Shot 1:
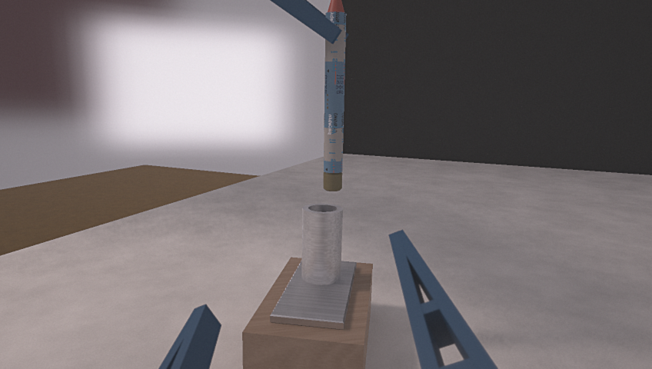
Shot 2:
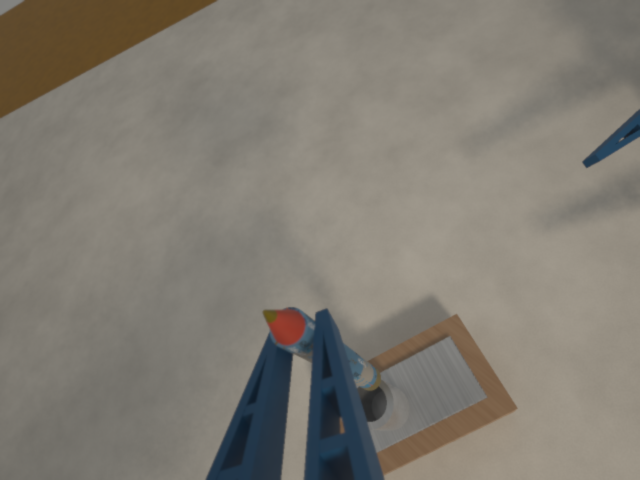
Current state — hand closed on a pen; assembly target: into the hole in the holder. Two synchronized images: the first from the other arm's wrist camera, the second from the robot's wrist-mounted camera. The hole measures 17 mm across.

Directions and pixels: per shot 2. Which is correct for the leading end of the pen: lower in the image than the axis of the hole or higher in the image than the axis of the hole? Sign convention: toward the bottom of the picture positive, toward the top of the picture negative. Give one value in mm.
-10
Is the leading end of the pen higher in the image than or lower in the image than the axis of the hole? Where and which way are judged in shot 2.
Higher
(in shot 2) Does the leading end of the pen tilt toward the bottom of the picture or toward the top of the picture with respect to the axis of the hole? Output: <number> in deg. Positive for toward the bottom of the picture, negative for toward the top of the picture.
+1
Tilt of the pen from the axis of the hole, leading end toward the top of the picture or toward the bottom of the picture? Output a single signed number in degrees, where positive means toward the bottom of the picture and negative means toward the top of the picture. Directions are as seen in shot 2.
+1
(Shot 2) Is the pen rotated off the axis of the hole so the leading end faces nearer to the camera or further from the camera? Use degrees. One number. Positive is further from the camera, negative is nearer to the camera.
+2
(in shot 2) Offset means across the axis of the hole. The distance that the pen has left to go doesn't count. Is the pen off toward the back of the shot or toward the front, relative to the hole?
Toward the front
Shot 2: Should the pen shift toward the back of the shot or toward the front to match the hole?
Toward the back
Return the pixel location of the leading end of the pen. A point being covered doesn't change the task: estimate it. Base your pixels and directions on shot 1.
x=332, y=189
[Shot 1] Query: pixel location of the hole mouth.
x=322, y=208
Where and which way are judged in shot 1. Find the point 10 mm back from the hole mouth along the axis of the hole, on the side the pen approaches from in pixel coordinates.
x=323, y=191
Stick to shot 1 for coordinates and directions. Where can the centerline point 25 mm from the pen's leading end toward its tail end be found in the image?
x=333, y=144
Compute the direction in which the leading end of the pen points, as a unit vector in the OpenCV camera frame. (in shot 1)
[-0.01, 0.97, 0.23]
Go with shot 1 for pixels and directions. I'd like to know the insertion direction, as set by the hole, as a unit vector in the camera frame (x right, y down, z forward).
[-0.02, 0.98, 0.19]
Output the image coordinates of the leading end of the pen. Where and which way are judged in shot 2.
x=370, y=378
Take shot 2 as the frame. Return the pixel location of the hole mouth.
x=369, y=402
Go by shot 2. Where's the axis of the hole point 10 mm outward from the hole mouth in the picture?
x=363, y=400
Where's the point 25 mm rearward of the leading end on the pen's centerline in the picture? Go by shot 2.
x=356, y=369
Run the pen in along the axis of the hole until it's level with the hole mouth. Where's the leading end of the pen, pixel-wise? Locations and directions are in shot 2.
x=377, y=381
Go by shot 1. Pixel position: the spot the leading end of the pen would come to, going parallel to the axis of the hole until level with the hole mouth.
x=331, y=212
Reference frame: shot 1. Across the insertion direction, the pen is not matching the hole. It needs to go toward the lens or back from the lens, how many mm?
Back from the lens, 8 mm.
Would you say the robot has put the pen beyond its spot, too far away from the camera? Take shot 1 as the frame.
No
